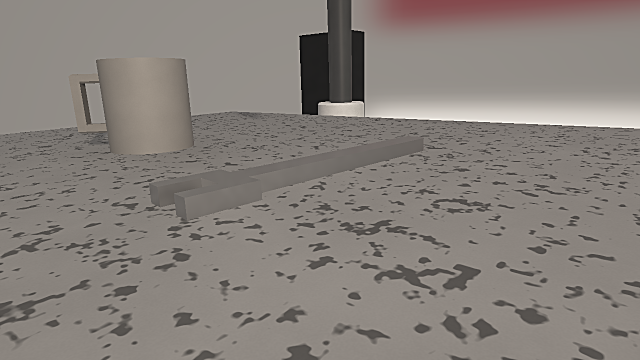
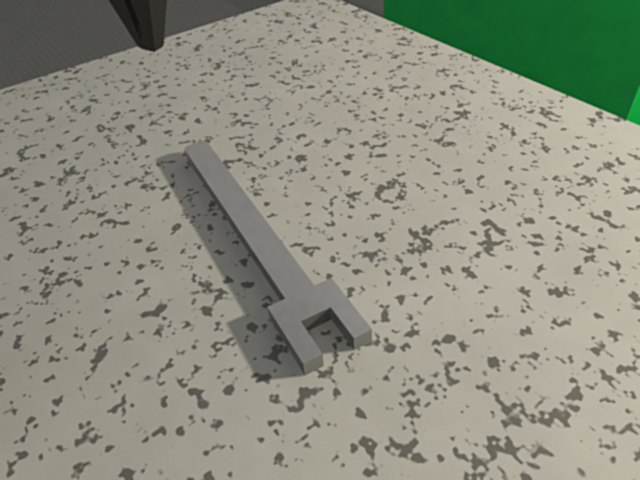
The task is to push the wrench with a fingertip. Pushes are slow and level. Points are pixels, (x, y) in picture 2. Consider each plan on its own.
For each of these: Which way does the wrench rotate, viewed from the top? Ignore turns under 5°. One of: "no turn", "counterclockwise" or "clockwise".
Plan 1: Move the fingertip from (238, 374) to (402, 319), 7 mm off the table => counterclockwise
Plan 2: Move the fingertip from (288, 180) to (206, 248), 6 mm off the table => counterclockwise
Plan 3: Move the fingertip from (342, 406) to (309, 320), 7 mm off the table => no turn
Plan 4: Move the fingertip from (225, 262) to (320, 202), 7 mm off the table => counterclockwise
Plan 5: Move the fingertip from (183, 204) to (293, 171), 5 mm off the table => clockwise
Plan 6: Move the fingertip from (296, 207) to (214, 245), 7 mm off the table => counterclockwise
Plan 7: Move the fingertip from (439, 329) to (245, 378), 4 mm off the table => clockwise
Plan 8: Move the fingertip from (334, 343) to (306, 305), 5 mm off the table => no turn
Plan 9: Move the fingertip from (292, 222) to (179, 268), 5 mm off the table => counterclockwise
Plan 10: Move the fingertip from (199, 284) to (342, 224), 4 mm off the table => counterclockwise
